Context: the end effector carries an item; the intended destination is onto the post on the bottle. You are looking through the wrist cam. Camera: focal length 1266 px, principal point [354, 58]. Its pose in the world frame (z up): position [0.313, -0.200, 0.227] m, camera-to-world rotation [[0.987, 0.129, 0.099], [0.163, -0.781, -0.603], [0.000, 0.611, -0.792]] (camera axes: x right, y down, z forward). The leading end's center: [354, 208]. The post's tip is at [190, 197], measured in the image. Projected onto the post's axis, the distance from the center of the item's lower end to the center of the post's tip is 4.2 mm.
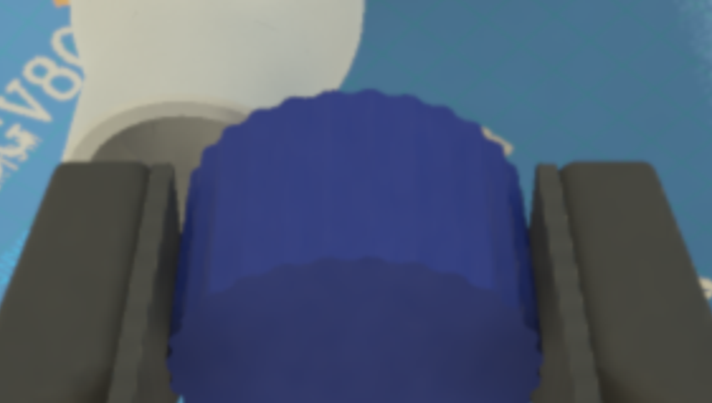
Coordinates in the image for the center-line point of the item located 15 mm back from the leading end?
[354, 342]
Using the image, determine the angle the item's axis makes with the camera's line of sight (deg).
50°
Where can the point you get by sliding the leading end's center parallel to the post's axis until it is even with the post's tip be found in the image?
[354, 177]
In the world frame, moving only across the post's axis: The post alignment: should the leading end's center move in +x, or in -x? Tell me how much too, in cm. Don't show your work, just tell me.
-x, 1.6 cm
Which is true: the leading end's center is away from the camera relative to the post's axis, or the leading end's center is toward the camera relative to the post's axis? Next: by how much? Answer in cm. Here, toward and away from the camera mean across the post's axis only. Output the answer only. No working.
Toward, 0.4 cm
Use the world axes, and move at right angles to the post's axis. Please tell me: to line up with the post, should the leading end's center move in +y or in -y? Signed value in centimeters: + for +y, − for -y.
-0.5
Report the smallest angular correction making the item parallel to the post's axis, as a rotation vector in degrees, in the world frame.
[-5, -1, 0]
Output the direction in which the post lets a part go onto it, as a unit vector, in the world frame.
[0.00, 0.00, -1.00]
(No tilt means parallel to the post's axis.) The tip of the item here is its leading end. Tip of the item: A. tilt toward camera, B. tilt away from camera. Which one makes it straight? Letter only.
B
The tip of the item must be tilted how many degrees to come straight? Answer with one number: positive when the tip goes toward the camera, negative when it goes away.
-5°
